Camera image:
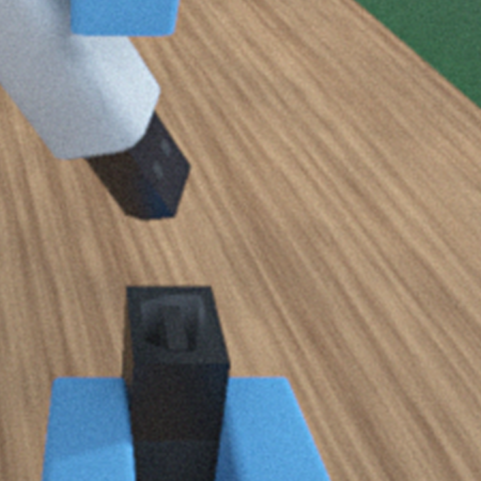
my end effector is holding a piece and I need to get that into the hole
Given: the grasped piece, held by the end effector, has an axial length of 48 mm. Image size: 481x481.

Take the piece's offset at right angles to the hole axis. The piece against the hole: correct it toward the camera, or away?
toward the camera
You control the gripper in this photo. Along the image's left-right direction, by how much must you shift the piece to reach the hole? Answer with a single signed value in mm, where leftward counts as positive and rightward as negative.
-3.1 mm
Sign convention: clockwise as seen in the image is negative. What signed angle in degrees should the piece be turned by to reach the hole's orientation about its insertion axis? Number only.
25
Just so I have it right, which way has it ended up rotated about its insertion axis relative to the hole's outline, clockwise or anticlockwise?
Clockwise
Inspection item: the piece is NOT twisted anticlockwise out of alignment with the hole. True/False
True
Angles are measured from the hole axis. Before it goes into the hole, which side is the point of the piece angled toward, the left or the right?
It's angled toward the right.
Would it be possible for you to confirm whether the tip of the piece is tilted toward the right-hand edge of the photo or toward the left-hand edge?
It is tilted toward the right-hand edge.
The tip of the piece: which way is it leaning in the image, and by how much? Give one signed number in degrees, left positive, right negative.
-31°
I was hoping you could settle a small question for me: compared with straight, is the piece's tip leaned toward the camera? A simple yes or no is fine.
No
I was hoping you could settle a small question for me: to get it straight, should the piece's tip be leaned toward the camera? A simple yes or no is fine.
Yes
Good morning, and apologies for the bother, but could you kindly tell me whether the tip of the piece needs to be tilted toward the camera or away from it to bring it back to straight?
Toward
